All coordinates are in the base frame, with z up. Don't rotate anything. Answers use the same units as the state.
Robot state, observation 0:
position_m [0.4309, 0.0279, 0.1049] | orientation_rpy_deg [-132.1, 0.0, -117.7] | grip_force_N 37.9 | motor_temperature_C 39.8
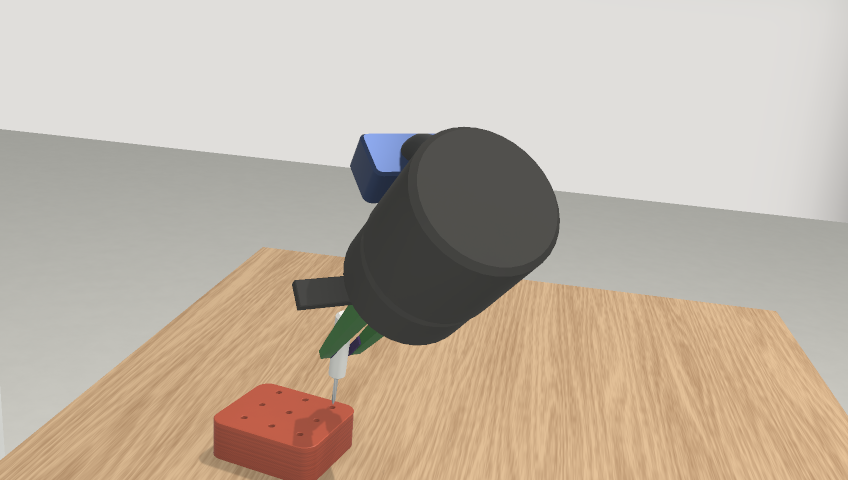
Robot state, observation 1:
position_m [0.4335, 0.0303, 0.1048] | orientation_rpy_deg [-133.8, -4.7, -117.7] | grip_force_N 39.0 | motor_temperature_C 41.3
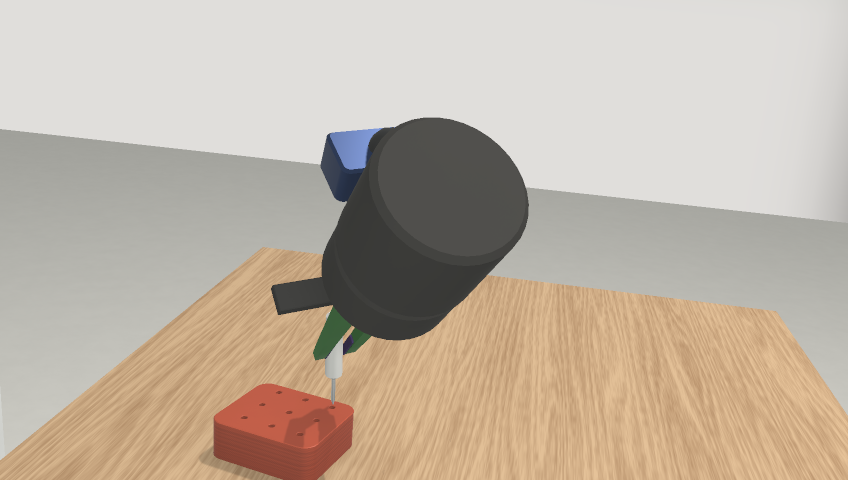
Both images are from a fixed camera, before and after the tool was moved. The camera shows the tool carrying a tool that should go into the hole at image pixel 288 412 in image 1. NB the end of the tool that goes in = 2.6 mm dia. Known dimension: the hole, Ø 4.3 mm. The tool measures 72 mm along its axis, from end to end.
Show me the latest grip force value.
39.0 N
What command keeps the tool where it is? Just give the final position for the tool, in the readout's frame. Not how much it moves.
[0.4335, 0.0303, 0.1048]
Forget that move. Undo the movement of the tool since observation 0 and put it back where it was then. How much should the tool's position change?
[-0.0026, -0.0024, 0.0001]
